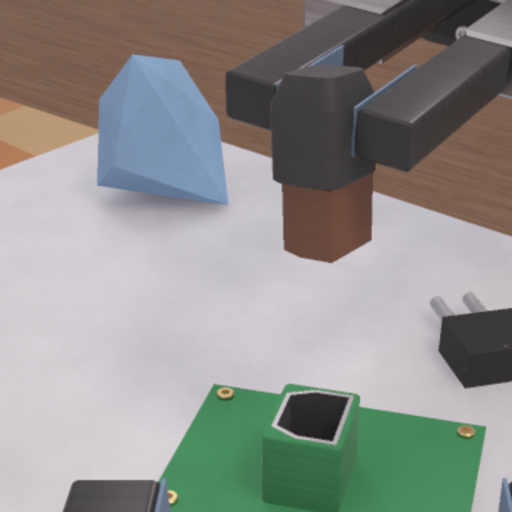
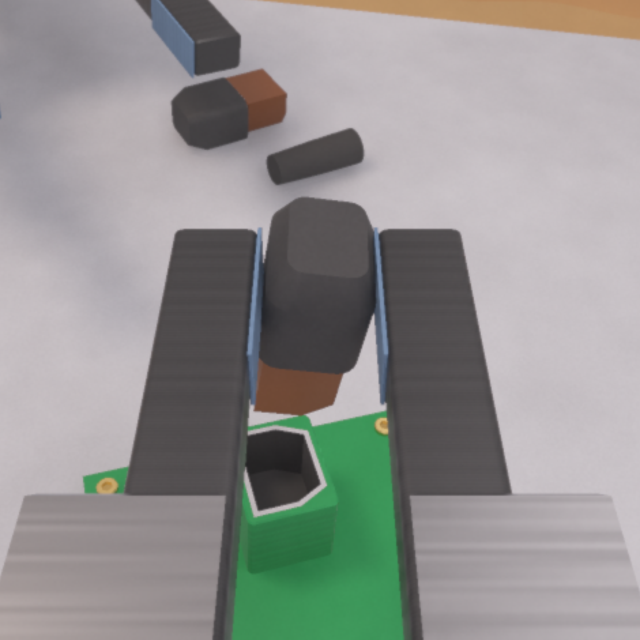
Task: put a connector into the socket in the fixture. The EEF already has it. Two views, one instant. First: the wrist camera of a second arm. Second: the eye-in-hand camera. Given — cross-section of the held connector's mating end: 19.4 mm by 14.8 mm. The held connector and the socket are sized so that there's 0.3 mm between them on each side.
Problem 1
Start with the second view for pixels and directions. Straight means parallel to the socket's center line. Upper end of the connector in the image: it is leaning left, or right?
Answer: right

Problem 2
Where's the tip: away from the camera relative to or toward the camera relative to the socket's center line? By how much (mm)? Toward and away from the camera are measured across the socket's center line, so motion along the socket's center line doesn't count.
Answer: Toward, 7.9 mm

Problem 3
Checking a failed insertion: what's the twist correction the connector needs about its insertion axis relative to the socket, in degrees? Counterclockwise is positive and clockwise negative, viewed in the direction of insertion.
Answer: 17°

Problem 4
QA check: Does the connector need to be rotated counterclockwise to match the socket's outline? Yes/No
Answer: Yes

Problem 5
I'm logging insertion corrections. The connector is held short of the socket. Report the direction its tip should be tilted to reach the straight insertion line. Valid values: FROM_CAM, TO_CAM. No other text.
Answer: TO_CAM

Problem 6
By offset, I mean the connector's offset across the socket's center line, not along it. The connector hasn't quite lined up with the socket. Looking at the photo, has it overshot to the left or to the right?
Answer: It has overshot to the right.
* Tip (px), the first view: (325, 247)
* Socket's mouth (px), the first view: (312, 414)
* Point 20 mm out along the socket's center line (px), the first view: (313, 348)
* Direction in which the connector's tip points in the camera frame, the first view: [0.00, 0.85, 0.52]
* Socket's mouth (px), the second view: (280, 465)
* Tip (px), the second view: (295, 370)
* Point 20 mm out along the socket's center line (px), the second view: (282, 411)
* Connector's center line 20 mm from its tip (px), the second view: (310, 307)
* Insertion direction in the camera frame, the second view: [-0.05, 0.74, 0.67]
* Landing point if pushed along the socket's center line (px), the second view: (288, 496)
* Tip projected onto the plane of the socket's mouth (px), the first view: (320, 397)

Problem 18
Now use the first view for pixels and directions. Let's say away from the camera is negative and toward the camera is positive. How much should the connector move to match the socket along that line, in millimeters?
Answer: +7.9 mm

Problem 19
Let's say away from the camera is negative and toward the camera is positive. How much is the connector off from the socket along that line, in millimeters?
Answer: -7.9 mm
